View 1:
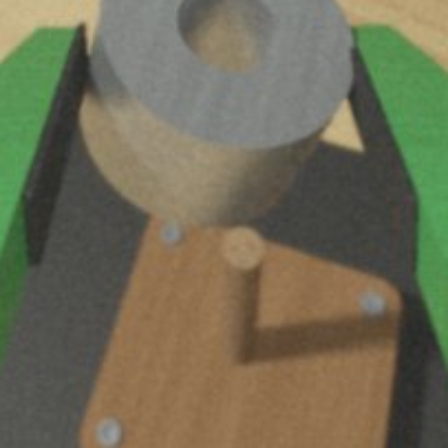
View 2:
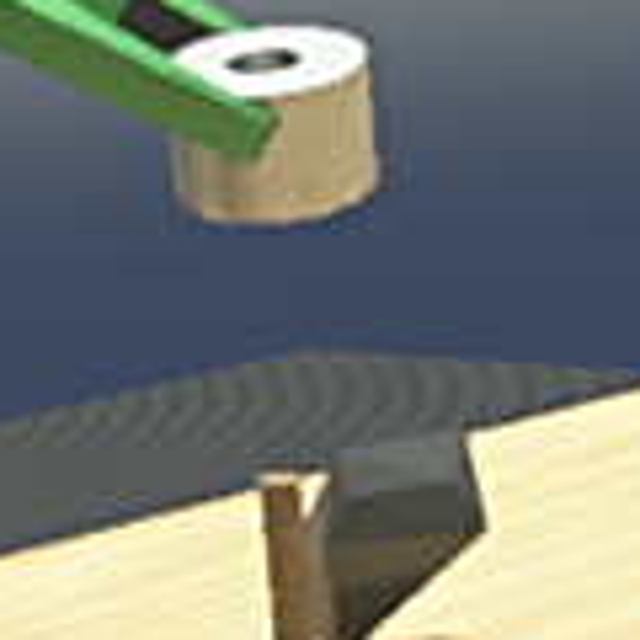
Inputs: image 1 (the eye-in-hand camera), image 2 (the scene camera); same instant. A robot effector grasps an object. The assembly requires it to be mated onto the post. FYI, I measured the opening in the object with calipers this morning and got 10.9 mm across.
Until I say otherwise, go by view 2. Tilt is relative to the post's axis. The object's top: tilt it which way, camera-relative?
Away from the camera.
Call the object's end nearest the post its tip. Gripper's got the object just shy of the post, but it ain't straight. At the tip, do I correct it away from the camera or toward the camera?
Toward
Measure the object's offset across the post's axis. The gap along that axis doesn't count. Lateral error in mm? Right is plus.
3 mm
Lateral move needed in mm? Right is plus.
-3 mm
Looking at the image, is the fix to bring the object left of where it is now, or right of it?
The fix is to bring it left.
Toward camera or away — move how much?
6 mm toward the camera.
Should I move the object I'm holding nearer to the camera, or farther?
I should move it nearer.
